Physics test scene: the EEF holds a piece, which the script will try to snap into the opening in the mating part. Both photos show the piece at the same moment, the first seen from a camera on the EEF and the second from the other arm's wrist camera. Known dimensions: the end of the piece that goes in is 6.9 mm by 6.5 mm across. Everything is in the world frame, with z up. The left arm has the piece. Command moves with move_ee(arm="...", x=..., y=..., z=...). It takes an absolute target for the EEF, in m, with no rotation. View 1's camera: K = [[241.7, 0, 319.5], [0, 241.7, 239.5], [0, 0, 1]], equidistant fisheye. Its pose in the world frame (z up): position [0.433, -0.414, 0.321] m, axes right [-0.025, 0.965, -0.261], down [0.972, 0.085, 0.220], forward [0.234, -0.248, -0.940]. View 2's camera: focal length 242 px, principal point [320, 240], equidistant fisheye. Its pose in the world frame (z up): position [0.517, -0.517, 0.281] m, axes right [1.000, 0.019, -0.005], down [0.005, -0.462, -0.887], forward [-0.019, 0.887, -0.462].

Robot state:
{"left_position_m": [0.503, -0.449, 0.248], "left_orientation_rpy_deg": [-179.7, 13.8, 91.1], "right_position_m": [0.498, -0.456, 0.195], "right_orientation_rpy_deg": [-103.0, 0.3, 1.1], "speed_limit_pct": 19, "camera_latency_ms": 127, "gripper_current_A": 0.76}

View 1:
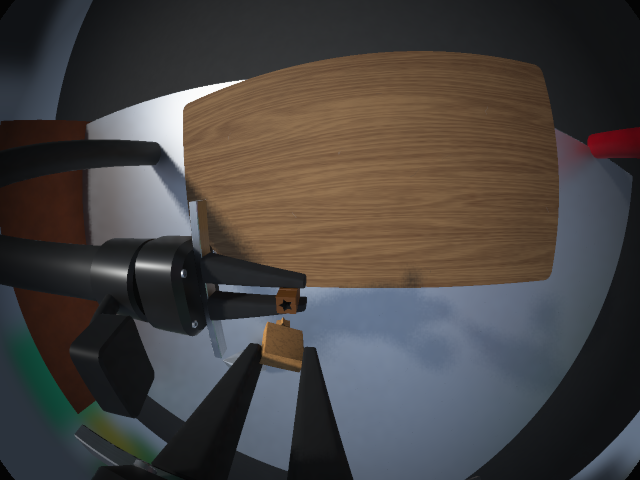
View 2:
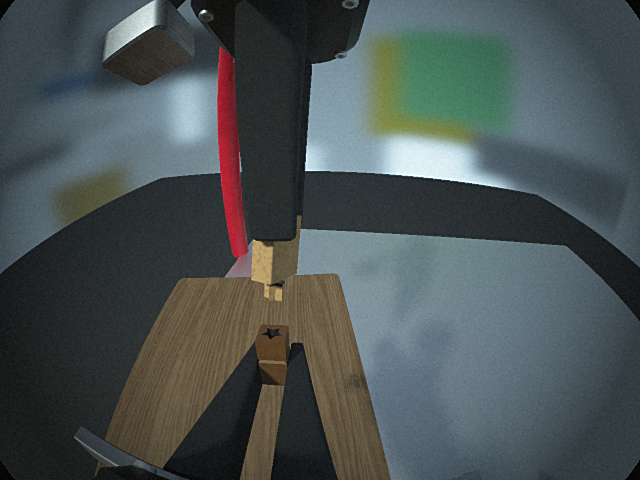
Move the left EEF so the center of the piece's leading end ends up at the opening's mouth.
move_ee(arm="left", x=0.501, y=-0.453, z=0.235)
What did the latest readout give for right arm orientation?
[-103.0, 0.3, 1.1]
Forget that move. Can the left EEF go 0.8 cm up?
move_ee(arm="left", x=0.503, y=-0.449, z=0.256)
